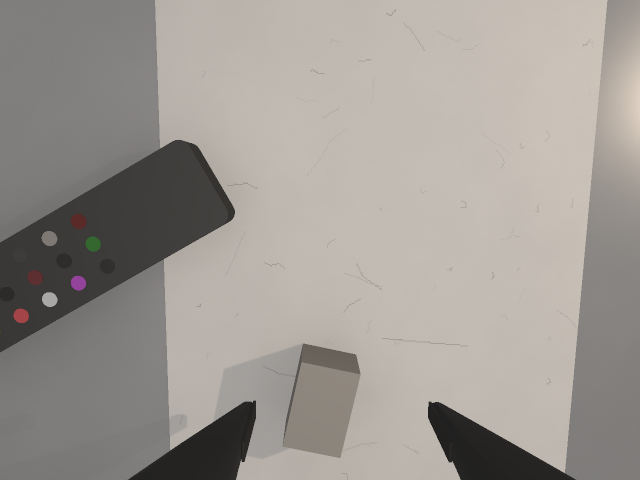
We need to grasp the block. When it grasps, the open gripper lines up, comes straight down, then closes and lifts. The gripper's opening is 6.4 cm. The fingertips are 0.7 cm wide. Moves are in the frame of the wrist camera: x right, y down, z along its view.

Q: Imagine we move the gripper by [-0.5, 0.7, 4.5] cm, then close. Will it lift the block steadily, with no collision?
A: Yes.

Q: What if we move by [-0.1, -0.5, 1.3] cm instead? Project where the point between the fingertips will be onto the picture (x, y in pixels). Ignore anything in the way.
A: [337, 384]
